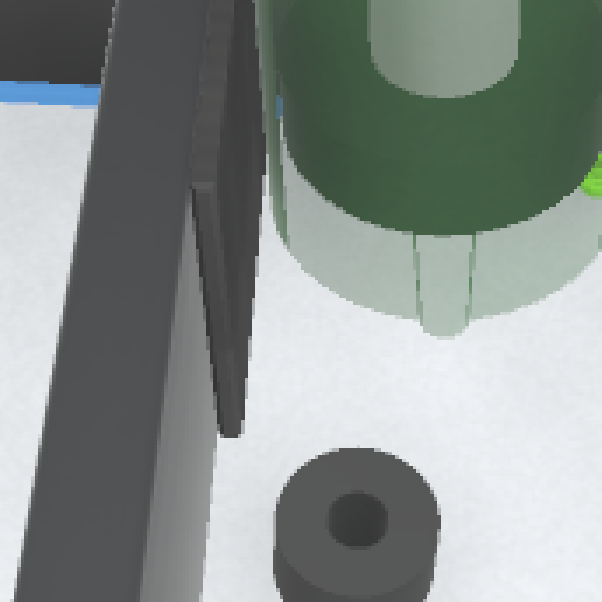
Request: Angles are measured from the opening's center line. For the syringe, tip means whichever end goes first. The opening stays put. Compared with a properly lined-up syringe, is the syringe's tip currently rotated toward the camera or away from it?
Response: The tip is rotated 6.1° toward the camera.
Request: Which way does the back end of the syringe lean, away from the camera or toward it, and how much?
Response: Away from the camera, 6.1 degrees.
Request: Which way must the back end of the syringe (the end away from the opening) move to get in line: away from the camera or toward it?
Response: Toward it
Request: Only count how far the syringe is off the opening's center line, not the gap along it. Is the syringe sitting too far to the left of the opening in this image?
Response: No
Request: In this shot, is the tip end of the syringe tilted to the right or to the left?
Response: It's tilted to the right.
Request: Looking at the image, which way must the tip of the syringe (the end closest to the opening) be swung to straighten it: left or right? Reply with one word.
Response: left
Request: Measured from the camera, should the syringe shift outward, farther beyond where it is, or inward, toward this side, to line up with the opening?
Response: Inward
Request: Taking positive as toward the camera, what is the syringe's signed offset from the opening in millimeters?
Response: -2.3 mm
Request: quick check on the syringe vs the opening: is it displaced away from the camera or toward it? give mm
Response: away from the camera, 2.3 mm
